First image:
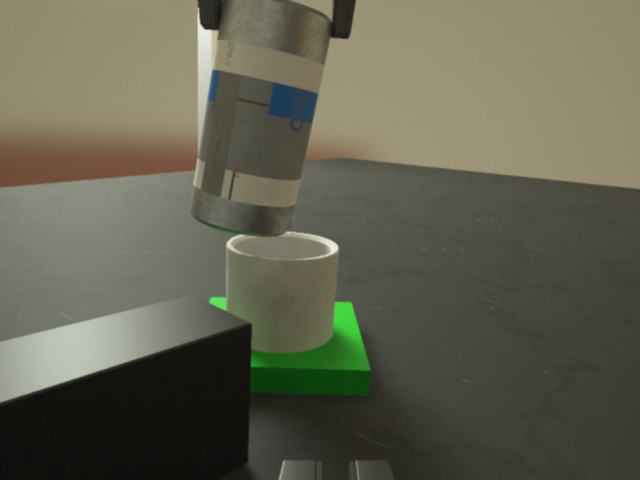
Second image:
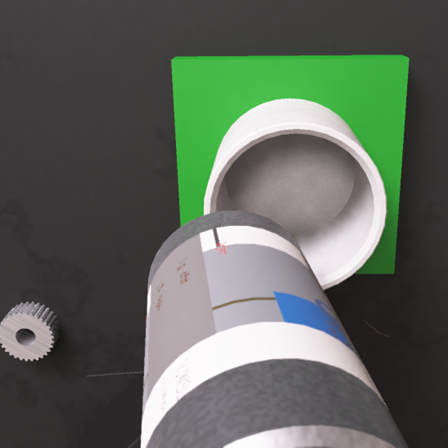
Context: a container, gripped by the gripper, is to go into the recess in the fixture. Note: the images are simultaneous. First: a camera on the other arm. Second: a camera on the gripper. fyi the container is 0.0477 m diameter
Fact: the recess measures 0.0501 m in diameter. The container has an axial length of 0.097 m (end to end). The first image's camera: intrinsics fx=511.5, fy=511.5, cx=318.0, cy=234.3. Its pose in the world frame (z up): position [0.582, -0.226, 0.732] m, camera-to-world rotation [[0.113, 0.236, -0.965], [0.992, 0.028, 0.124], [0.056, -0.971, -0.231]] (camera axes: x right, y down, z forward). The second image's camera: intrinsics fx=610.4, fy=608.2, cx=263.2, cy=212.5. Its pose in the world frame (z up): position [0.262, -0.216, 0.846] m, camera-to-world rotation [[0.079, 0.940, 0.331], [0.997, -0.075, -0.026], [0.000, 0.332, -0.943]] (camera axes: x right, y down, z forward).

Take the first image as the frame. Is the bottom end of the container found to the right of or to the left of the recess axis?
Left
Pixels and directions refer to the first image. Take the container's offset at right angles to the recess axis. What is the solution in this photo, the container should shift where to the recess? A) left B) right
B
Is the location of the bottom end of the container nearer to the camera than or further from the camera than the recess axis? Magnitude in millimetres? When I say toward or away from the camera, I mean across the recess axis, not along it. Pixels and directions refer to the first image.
15.8 mm nearer
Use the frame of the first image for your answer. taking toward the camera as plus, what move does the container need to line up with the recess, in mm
-15.8 mm
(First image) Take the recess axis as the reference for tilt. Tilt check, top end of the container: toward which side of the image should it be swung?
Left
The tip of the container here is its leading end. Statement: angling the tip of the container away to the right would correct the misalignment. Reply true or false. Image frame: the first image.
true
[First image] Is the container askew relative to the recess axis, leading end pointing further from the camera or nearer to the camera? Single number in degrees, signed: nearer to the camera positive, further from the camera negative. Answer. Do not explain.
-1
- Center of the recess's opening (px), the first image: [283, 244]
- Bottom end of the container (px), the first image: [240, 222]
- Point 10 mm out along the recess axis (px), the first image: [284, 225]
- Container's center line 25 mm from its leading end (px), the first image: [249, 170]
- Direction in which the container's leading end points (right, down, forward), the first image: [-0.21, 0.95, 0.23]
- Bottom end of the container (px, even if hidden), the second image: [228, 282]
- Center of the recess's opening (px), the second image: [295, 213]
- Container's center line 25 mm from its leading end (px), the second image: [238, 324]
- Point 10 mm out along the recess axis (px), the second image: [296, 224]
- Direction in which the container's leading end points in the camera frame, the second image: [-0.16, -0.34, 0.93]
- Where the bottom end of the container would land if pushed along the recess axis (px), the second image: [231, 263]
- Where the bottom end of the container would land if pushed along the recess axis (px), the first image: [239, 251]
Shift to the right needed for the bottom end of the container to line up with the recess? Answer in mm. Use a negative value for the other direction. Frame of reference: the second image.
20.3
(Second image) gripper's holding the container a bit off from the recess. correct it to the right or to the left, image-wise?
to the right
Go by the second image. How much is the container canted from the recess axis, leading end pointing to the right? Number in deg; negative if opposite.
-9
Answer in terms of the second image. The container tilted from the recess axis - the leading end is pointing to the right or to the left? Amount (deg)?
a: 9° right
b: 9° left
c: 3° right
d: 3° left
b
